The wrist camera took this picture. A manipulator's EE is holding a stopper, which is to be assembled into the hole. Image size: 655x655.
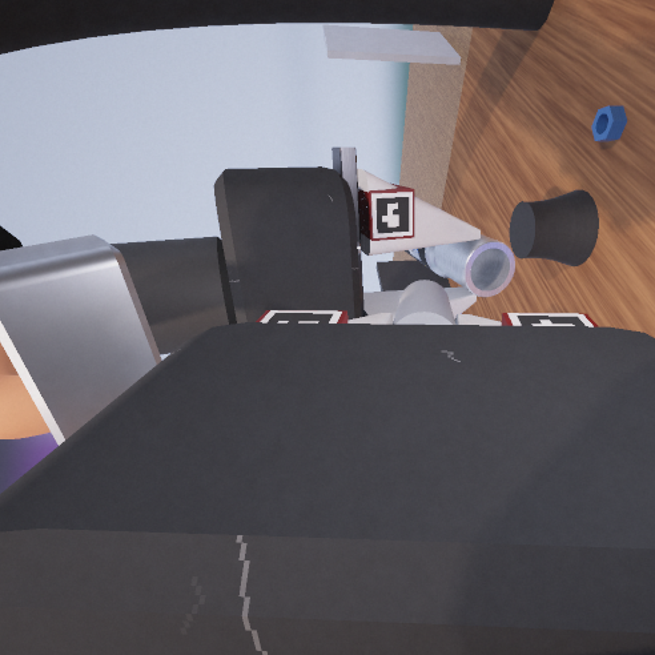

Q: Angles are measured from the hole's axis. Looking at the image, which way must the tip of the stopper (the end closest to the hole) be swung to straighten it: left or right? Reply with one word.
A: left

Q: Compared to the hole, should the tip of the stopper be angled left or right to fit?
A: Left.

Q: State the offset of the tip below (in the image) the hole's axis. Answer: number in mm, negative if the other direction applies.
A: 0.5

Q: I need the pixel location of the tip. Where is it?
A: [424, 303]

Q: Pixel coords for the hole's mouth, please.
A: [490, 270]

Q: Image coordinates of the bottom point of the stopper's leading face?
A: [424, 325]

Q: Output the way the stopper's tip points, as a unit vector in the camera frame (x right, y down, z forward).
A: [0.04, -0.41, 0.91]

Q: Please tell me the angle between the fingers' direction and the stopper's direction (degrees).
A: 0

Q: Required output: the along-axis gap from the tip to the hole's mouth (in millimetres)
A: 28.8

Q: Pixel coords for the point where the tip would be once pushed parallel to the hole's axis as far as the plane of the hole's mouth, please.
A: [399, 280]

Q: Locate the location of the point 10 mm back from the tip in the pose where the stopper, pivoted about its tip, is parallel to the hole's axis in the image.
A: [435, 313]

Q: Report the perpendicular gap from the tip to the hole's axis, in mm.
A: 41.4
